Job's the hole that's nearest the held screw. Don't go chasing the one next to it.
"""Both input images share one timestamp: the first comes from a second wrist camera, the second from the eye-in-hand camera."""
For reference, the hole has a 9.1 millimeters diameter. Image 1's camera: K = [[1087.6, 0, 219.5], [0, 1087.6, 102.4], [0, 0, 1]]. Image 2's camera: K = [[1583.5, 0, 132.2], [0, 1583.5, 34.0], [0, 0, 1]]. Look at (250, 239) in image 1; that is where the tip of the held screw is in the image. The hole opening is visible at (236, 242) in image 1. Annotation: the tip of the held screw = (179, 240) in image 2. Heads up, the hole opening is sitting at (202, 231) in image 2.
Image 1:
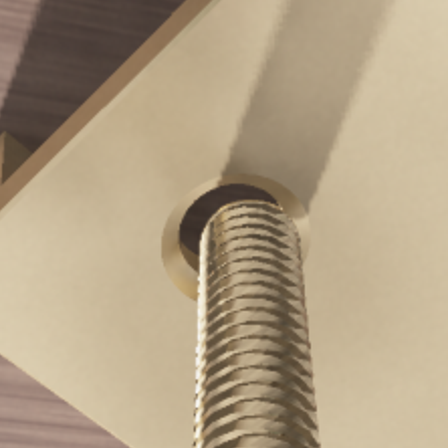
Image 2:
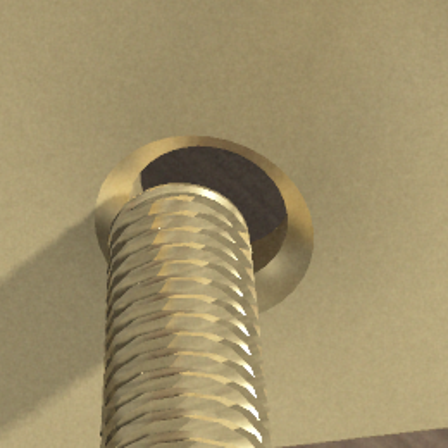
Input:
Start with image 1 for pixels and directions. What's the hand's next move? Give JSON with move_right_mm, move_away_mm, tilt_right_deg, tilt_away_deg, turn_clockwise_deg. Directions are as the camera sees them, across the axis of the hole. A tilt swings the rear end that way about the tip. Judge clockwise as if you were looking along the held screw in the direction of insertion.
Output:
{"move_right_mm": -1.2, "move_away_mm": 0.4, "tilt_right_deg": 10, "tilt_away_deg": -2, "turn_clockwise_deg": 0}

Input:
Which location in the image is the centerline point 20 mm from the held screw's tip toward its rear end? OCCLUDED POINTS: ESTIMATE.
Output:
(255, 415)

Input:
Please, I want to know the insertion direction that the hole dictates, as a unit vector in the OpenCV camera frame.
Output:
[-0.15, -0.36, 0.92]

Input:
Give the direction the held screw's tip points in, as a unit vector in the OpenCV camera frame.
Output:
[0.01, -0.45, 0.89]

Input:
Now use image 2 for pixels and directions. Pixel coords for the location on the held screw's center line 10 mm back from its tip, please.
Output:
(182, 354)

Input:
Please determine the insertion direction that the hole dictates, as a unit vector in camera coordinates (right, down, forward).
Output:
[0.19, -0.45, 0.87]

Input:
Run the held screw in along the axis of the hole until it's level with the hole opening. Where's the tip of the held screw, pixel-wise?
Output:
(181, 232)

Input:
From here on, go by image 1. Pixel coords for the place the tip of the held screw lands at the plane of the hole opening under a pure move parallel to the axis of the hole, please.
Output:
(248, 234)

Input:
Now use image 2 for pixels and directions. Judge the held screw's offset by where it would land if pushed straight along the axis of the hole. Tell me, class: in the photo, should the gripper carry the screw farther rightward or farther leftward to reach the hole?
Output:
It should carry it farther rightward.

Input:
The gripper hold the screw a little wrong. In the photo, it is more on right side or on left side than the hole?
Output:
Left side

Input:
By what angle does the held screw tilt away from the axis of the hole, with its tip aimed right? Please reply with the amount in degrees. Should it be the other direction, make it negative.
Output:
-10

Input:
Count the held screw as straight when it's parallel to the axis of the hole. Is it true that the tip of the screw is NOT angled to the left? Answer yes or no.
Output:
no
